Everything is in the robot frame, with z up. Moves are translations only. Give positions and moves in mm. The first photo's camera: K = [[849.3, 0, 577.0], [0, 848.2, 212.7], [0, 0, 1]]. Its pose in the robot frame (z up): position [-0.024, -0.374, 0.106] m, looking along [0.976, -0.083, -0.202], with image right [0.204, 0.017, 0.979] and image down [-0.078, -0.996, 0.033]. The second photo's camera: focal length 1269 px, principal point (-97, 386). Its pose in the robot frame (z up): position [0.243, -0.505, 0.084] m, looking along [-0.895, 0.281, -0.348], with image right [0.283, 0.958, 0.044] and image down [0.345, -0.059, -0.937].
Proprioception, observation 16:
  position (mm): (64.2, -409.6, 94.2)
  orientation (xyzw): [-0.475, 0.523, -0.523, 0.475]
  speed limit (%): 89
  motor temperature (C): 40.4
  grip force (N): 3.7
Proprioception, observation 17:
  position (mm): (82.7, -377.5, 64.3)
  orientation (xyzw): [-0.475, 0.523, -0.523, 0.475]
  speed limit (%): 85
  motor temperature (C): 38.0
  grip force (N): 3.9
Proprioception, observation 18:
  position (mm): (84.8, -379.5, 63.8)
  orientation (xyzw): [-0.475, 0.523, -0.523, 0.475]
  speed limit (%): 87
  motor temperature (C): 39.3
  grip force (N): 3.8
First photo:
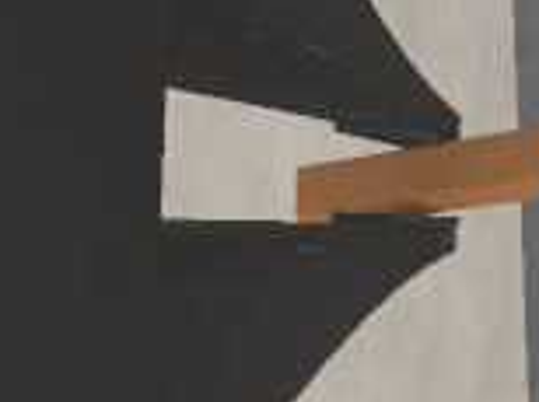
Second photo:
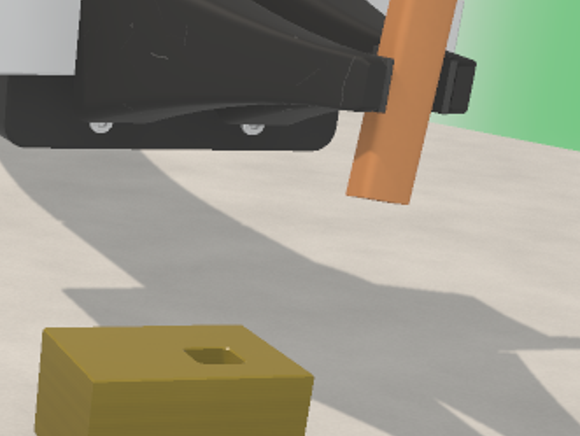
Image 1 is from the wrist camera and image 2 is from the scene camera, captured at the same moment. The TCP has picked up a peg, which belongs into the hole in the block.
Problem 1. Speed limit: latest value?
87%

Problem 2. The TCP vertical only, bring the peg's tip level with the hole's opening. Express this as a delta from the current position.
(0.0, 0.0, -27.7)

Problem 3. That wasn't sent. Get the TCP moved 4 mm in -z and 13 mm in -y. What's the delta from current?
(0.0, -13.0, -4.0)

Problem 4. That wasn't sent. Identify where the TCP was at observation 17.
(82.7, -377.5, 64.3)

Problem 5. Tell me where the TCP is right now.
(84.8, -379.5, 63.8)
